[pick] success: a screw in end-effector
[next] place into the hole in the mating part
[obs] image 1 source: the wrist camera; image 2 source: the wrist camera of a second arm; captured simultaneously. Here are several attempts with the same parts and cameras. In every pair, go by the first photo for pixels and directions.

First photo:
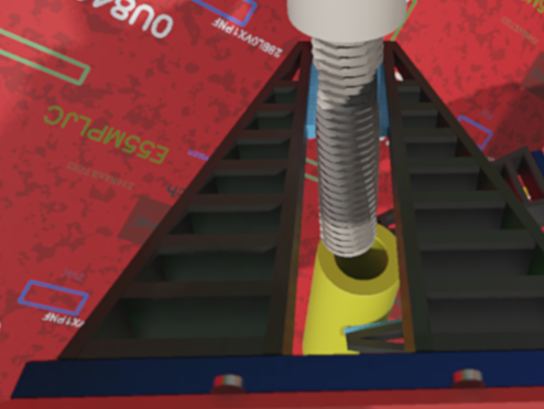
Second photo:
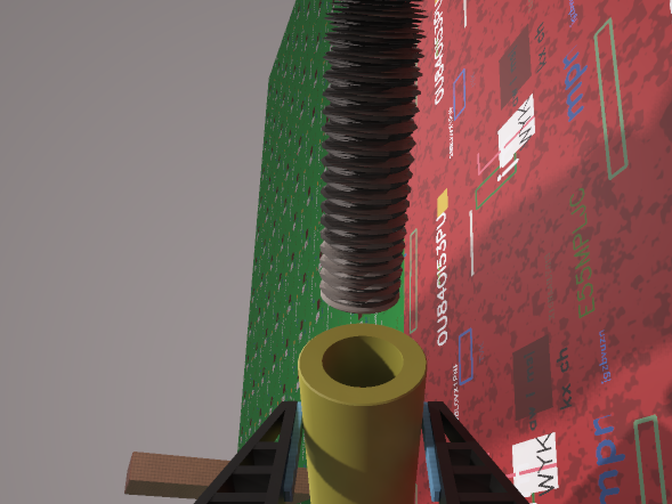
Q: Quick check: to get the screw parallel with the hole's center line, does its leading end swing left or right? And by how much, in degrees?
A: left, 8 deg

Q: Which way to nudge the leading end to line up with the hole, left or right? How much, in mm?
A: right, 6.2 mm

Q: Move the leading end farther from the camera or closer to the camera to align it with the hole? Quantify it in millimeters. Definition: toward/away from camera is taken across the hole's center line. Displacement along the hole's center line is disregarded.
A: farther, 2.9 mm
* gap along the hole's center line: 14.5 mm

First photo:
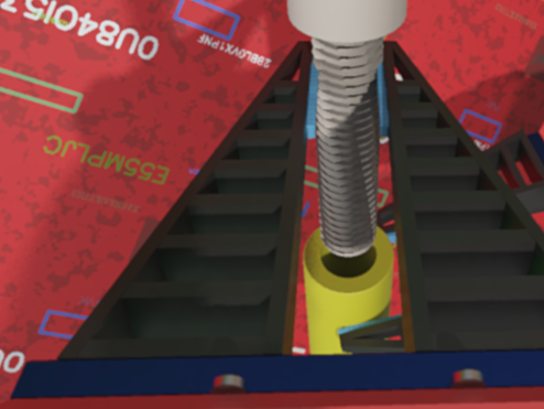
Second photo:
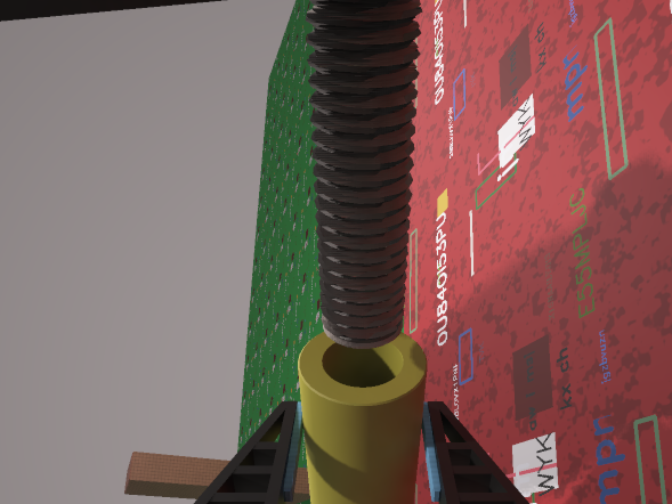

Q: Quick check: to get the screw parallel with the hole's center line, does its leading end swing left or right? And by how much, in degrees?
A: 0 deg

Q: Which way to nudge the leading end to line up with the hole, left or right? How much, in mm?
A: 0.0 mm

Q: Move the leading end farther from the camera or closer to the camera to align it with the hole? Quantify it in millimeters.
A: 0.0 mm
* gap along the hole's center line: 10.8 mm
